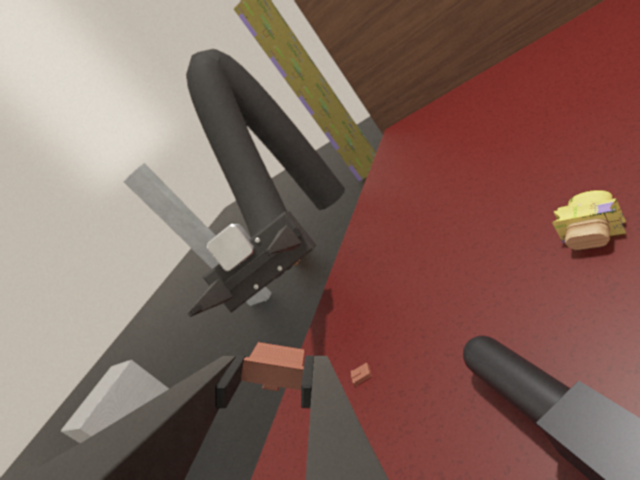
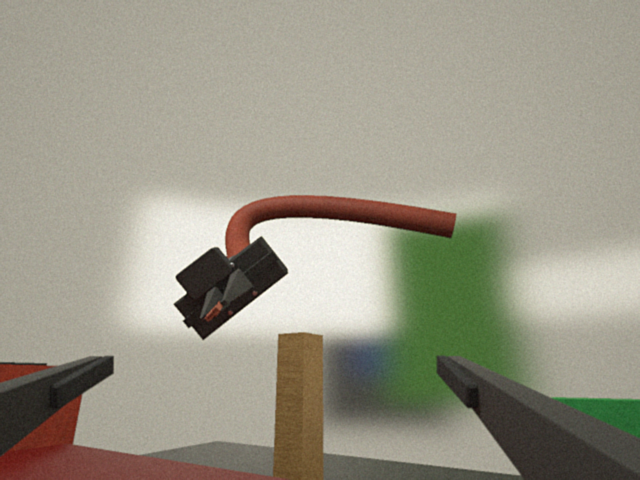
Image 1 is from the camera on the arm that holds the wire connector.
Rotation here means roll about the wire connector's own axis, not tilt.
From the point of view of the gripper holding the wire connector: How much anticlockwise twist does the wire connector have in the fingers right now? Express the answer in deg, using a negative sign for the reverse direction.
-9.1
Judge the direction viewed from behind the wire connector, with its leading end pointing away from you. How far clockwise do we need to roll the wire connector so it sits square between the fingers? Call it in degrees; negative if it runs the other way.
-9.1
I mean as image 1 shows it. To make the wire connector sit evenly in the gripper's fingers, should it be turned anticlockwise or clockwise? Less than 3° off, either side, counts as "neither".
Anticlockwise
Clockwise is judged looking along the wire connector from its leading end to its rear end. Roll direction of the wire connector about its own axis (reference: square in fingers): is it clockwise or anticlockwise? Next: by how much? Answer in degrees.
9.1° anticlockwise
